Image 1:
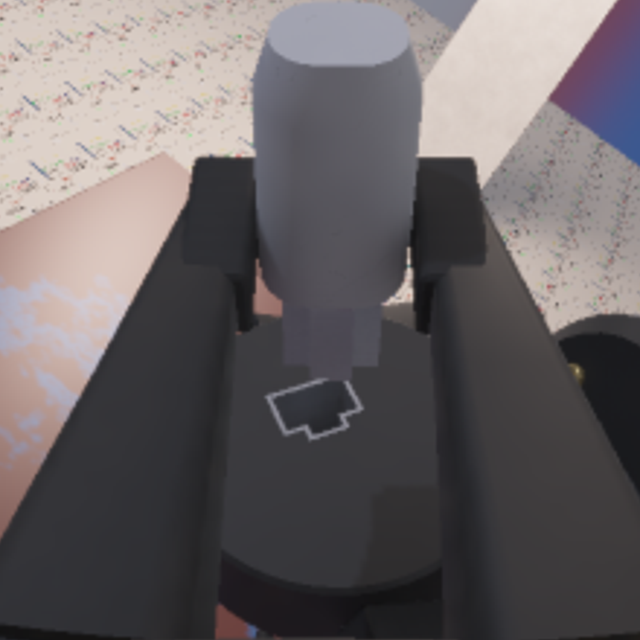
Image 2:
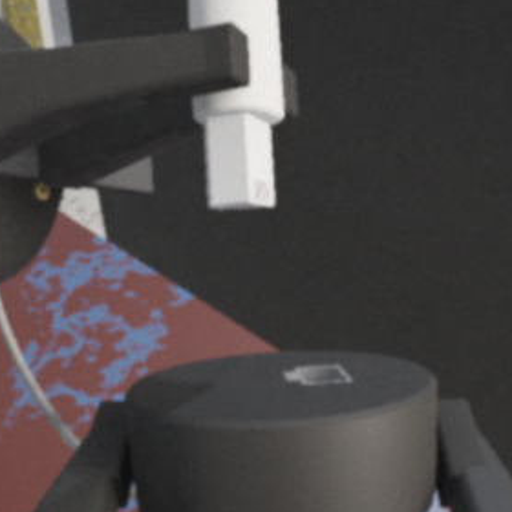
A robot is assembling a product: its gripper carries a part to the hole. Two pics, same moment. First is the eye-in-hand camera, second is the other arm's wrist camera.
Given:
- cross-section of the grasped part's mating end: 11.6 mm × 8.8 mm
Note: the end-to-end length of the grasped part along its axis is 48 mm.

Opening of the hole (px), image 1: (314, 403)
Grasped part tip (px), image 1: (331, 346)
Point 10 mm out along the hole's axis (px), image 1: (315, 364)
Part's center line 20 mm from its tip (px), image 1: (334, 236)
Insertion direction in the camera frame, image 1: [0.00, 0.82, 0.58]
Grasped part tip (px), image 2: (244, 205)
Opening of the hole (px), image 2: (321, 374)
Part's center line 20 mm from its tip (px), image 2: (237, 92)
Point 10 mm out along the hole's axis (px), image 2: (319, 316)
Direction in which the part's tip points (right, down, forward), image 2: [0.06, 0.99, 0.15]
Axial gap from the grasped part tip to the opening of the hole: 29.2 mm
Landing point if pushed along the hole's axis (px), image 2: (253, 374)
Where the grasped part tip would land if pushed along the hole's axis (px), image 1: (325, 467)

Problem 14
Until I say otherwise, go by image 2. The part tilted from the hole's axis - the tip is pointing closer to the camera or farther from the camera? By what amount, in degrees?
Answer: 1° closer

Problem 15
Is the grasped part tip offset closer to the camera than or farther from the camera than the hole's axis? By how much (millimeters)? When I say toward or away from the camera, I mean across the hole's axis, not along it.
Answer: 2.0 mm farther

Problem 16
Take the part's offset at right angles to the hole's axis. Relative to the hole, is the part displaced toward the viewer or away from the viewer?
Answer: Away from the viewer

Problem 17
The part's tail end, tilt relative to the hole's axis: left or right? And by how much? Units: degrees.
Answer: 0°

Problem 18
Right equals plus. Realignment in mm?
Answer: 11.7 mm

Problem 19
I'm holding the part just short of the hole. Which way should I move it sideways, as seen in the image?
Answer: Right.

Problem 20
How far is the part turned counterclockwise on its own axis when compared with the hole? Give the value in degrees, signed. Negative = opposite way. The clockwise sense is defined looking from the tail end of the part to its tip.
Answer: -23

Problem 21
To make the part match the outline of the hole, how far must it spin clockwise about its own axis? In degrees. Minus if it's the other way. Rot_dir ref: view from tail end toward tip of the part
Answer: -23

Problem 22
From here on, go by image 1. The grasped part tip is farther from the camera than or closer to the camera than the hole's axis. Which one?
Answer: Closer

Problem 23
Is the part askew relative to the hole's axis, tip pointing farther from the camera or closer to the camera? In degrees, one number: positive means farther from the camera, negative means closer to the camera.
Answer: +1
